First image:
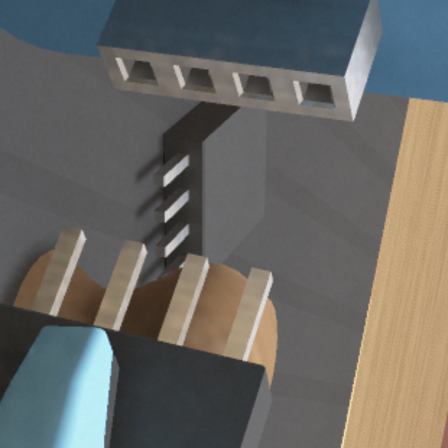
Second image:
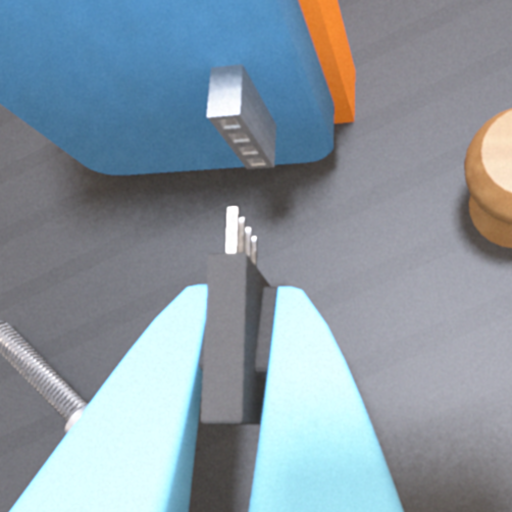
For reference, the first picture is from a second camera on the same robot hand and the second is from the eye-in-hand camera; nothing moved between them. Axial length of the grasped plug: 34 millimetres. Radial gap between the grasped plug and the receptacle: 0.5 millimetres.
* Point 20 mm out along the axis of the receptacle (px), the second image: (236, 249)
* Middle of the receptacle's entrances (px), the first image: (224, 83)
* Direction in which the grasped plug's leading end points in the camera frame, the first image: [0.29, -0.89, 0.36]
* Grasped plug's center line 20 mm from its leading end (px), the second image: (240, 337)
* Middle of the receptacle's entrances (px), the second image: (243, 144)
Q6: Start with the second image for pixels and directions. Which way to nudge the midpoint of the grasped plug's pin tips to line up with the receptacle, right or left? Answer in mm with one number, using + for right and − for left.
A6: -1.0
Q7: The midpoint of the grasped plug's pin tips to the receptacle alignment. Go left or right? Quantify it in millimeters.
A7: 1.0 mm left
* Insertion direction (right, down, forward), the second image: [0.03, -0.97, 0.24]
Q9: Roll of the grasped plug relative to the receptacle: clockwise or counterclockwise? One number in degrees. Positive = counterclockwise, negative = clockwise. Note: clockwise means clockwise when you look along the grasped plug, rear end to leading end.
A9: -6
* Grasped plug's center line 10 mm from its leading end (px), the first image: (125, 368)
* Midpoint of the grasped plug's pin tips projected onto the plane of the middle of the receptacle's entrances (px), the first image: (227, 91)
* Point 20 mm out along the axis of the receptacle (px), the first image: (144, 295)
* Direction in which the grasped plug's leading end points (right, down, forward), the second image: [0.00, -0.97, 0.25]
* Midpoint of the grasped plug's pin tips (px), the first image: (167, 253)
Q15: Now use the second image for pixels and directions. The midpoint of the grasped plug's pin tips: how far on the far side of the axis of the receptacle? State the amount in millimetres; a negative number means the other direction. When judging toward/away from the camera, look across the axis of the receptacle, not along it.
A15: -0.4
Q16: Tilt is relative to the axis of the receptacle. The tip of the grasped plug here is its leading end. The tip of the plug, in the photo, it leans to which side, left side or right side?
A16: left
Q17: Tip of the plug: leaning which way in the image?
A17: Left
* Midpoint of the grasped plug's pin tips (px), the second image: (243, 224)
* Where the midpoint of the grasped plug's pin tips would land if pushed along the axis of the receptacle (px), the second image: (248, 143)
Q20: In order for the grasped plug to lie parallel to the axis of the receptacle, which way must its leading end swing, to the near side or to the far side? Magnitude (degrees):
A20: 1 deg to the near side
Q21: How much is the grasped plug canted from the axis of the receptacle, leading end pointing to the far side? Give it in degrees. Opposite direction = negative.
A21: +1
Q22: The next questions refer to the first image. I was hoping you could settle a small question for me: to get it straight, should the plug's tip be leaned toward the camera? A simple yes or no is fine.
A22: No
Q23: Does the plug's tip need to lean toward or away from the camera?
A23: It needs to lean away from the camera.
